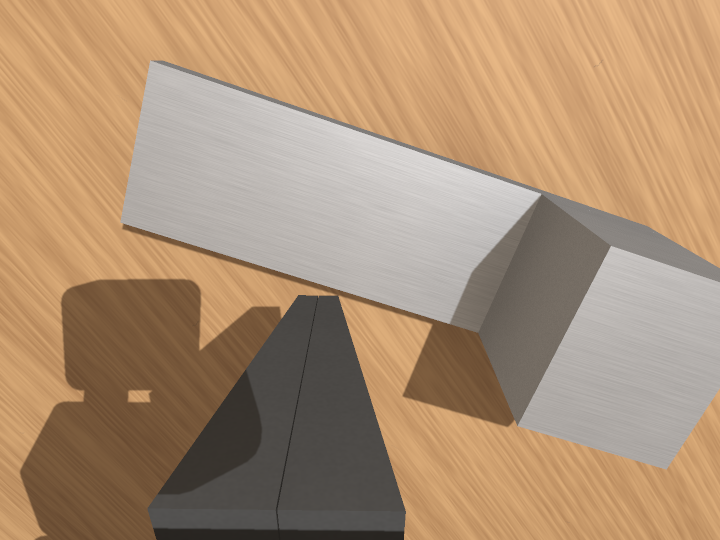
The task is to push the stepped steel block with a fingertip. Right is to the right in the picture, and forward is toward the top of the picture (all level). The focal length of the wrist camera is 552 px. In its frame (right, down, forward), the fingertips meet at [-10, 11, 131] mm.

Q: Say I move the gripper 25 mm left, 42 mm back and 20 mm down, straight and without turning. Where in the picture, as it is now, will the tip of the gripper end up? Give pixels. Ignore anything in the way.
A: [243, 416]

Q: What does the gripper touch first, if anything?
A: Nothing
